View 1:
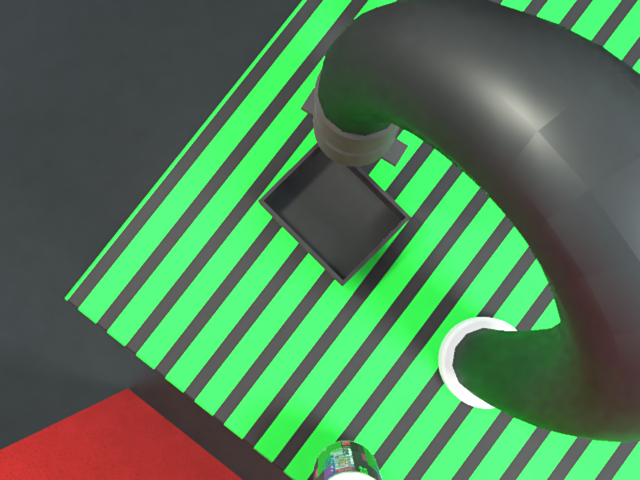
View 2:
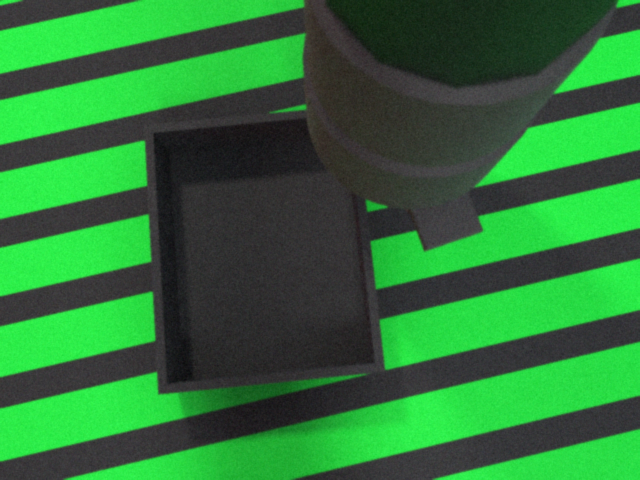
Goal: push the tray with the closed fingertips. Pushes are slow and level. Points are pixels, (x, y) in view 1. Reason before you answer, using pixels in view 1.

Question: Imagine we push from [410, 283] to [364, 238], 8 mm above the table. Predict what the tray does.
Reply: Center of mass: [334, 211]
Looking along the push, its line passes 3 mm right of the center of mass.
That leaves almost no lever to turn it.
Answer: It slides along with almost no turn.
